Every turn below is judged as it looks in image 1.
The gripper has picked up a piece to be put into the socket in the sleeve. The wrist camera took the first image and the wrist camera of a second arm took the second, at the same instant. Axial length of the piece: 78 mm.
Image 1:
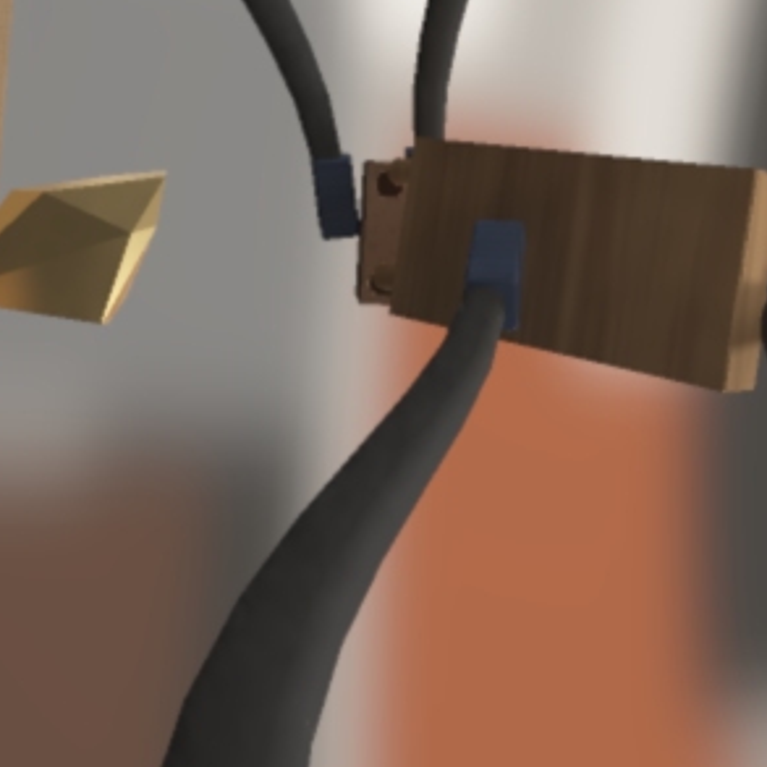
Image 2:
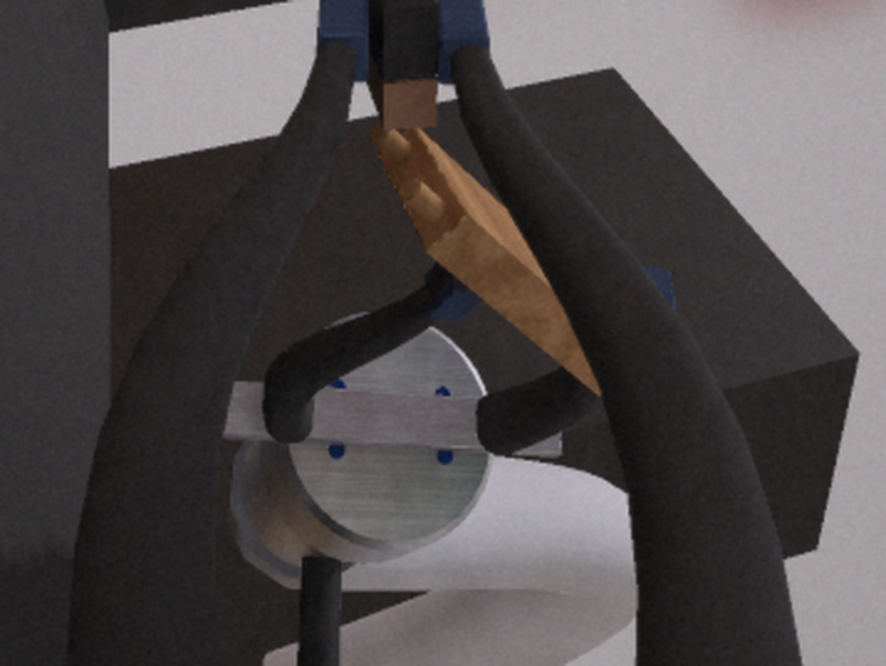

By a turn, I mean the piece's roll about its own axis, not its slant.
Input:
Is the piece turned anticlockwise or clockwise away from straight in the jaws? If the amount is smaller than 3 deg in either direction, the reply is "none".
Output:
Clockwise
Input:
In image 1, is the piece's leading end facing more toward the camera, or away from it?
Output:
Away
